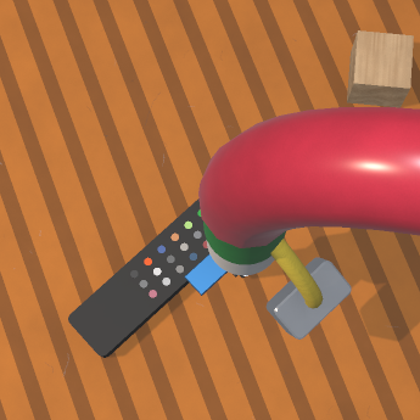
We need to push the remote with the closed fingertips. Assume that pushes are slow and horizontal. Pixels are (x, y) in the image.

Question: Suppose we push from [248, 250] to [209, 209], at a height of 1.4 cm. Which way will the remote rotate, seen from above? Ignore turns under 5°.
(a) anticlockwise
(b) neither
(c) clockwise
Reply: a
